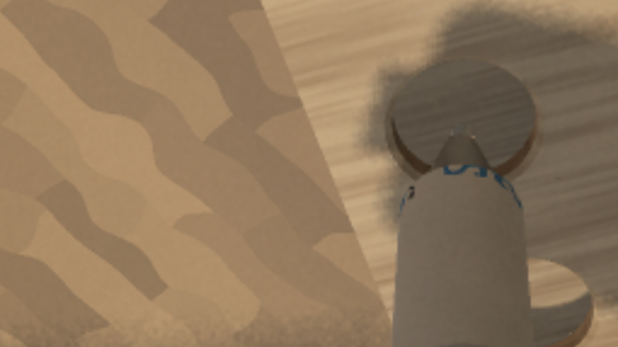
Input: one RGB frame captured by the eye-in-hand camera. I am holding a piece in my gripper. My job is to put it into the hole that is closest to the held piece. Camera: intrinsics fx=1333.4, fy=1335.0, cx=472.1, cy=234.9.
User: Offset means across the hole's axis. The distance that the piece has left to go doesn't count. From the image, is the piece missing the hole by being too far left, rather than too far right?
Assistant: Yes
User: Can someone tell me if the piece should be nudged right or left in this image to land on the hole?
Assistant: It should be nudged right.
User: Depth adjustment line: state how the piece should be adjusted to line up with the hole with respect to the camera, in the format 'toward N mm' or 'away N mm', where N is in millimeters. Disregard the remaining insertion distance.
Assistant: away 1 mm
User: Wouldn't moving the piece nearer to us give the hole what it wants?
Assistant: No
